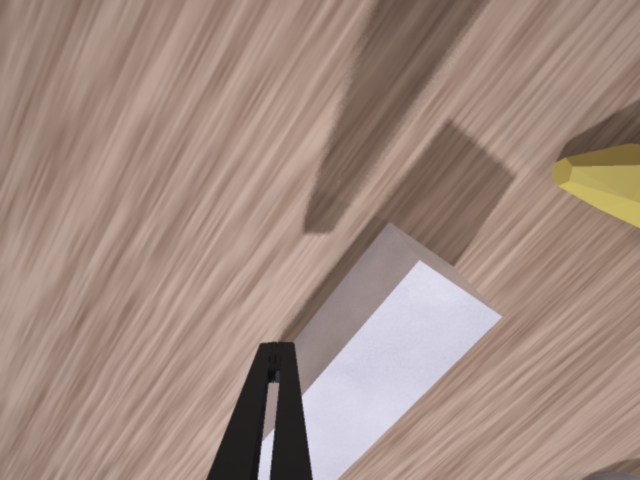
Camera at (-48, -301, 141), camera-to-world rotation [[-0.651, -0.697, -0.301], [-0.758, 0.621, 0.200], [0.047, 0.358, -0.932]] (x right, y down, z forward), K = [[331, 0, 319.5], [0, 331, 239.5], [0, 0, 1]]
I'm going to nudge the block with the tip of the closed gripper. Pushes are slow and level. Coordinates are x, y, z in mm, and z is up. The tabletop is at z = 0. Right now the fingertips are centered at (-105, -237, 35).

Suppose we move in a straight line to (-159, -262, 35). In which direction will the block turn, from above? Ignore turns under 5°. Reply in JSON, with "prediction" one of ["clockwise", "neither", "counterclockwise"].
{"prediction": "clockwise"}

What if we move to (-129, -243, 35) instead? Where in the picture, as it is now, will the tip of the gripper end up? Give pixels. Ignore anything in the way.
(329, 374)

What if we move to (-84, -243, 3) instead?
(261, 266)

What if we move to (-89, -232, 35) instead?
(239, 330)
